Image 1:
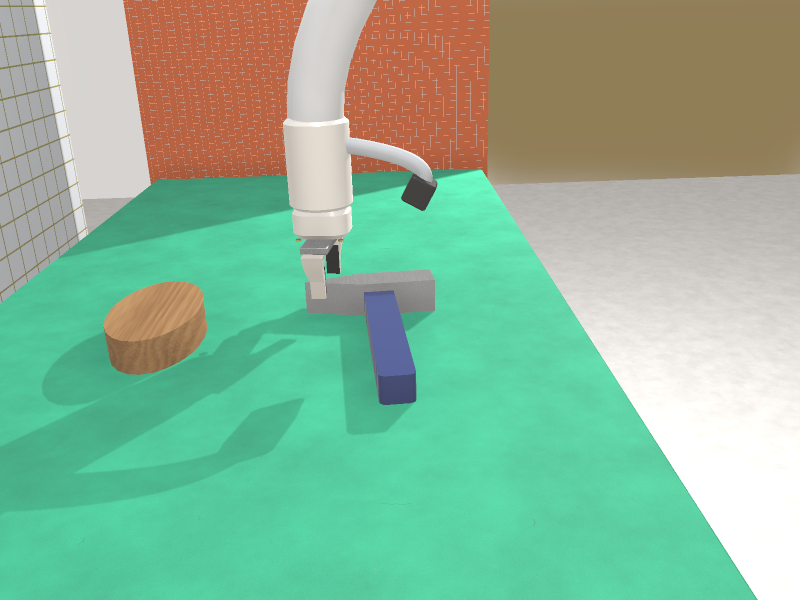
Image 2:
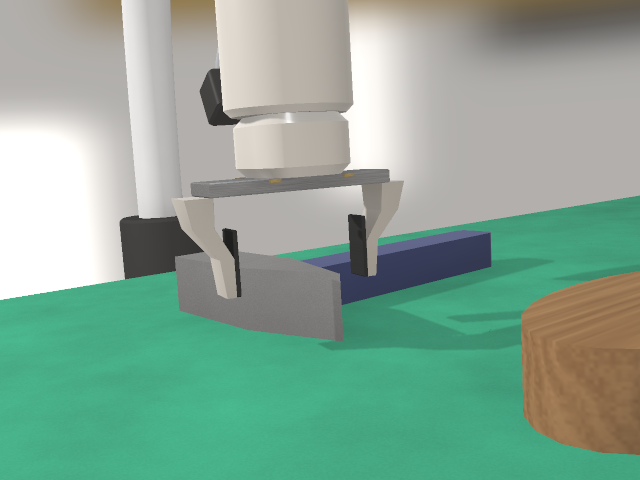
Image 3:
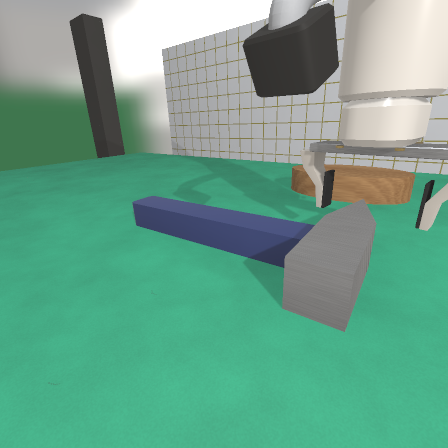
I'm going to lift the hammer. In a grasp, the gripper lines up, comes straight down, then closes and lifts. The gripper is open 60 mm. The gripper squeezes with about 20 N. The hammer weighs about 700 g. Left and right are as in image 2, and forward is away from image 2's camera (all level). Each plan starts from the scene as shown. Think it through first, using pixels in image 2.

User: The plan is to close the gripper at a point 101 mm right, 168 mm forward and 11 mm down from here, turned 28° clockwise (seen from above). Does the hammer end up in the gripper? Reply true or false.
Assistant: Open fingertips: (412, 246) and (499, 241)
Their height above the table: 13 mm
Way in: clear.
The fingers overlap it by 9 mm from their tips.
They only catch its edge, so the first finger pushes it aside.
Answer: false

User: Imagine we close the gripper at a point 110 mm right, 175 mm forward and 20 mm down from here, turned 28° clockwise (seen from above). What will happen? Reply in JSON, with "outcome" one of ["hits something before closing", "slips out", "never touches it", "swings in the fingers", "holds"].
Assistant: Open fingertips: (423, 257) and (509, 252)
Their height above the table: 4 mm
Way in: clear.
Between the pads: nothing. They close 3 mm to the side of it.
Answer: {"outcome": "never touches it"}
